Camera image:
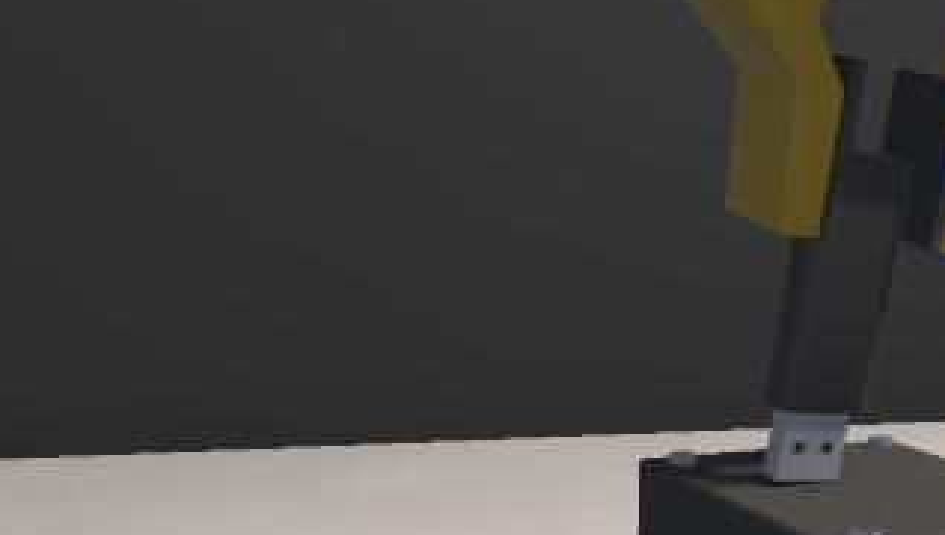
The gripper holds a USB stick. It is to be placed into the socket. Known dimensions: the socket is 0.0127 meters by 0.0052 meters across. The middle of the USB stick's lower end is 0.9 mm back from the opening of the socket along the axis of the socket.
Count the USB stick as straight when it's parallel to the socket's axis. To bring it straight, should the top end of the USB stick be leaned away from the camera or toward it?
Lean it 5 degrees away from the camera.
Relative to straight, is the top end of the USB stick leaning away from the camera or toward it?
It leans 5 degrees toward the camera.
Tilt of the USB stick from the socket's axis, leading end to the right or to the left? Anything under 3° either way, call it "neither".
left
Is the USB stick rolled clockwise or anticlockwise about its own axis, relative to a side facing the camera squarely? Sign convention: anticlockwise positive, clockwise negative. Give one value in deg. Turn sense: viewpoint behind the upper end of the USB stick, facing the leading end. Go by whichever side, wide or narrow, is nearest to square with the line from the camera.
33
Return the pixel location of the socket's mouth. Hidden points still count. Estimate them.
(798, 481)
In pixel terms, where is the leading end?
(799, 476)
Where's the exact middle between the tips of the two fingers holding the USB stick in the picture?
(850, 232)
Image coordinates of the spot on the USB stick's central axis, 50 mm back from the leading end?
(859, 174)
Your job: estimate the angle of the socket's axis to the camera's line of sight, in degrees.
77°
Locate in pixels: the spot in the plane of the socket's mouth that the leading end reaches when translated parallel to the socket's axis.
(799, 481)
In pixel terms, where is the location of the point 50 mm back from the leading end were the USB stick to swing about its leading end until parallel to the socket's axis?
(811, 166)
